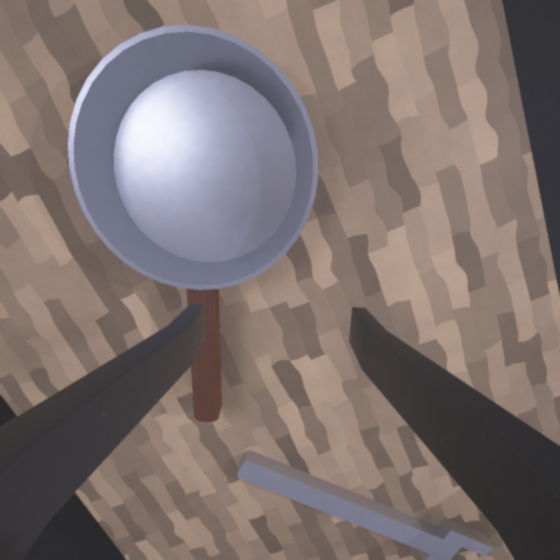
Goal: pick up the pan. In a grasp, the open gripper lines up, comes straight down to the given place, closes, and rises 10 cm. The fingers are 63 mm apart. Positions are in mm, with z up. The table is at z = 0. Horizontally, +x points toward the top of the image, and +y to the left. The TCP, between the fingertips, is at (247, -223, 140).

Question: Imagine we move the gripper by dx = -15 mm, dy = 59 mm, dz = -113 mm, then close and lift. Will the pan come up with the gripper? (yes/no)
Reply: no

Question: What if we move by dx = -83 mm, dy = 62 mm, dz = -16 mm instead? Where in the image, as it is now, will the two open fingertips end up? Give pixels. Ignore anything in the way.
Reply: (108, 450) and (223, 453)

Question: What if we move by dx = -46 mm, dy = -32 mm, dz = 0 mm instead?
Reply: (278, 412) and (411, 415)
